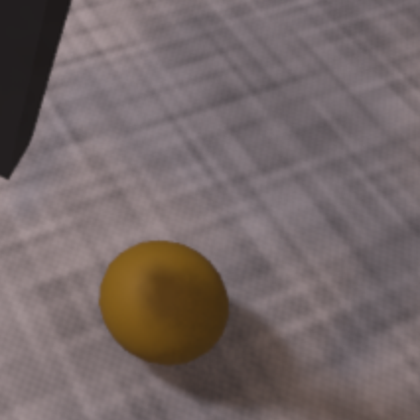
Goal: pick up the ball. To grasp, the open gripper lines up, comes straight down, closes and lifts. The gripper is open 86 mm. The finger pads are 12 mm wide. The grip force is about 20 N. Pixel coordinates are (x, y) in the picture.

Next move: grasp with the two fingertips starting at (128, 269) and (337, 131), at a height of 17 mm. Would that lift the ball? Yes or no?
No
